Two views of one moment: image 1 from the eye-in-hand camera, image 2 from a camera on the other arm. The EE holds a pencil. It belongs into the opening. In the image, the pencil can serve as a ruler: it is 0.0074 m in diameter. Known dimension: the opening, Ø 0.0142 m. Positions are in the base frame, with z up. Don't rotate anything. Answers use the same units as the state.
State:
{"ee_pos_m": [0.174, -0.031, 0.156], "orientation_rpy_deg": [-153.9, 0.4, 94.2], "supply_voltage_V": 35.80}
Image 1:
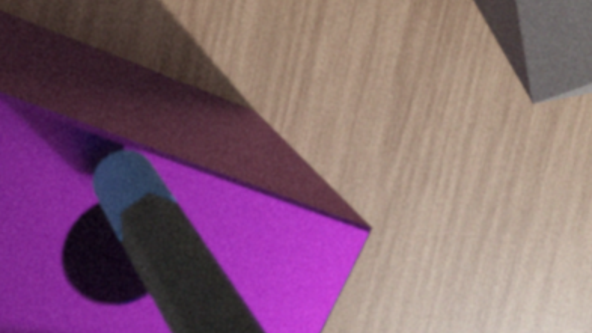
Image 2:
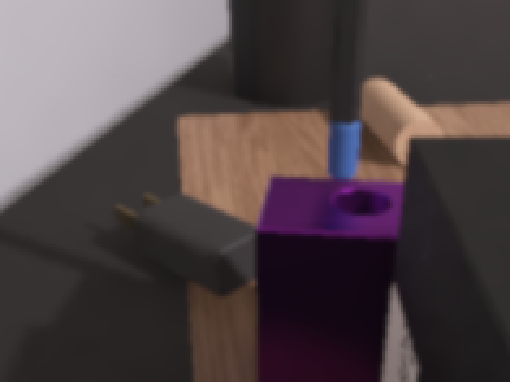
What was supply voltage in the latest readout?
35.80 V
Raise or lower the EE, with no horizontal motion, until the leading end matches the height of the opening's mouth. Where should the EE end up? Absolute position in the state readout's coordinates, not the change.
[0.174, -0.031, 0.154]
